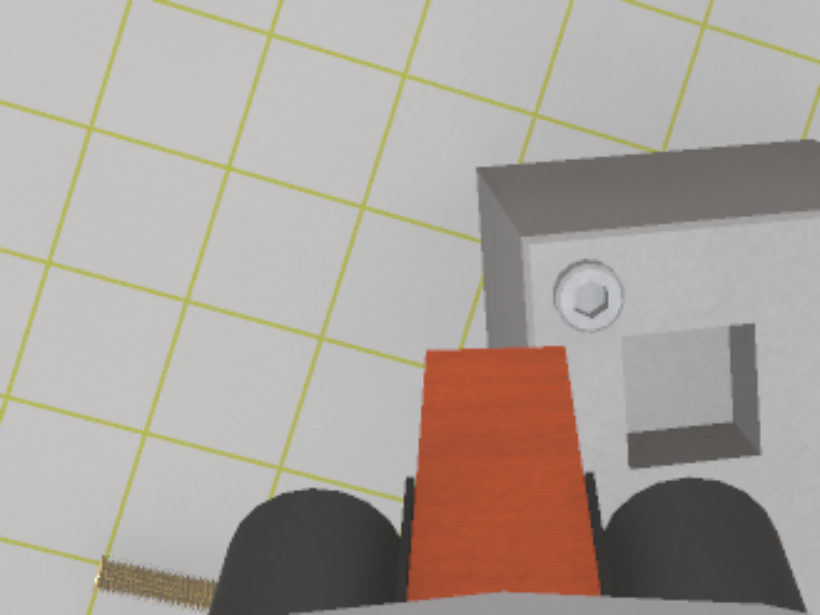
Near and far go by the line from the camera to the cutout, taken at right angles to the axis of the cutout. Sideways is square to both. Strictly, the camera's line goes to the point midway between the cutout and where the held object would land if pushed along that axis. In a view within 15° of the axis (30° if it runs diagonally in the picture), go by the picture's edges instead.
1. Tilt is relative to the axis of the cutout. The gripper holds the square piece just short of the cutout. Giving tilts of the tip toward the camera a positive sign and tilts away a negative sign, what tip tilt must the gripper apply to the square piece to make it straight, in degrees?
-4.2°
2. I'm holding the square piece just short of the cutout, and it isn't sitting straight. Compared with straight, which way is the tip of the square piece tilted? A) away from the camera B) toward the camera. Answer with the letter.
B
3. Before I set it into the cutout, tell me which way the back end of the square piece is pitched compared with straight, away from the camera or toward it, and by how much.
Away from the camera by 4.2°
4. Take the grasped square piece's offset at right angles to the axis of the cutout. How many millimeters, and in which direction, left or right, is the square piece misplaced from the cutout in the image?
15.4 mm, left
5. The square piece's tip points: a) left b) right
b
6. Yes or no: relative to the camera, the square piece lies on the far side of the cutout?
No
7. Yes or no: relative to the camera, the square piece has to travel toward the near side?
No
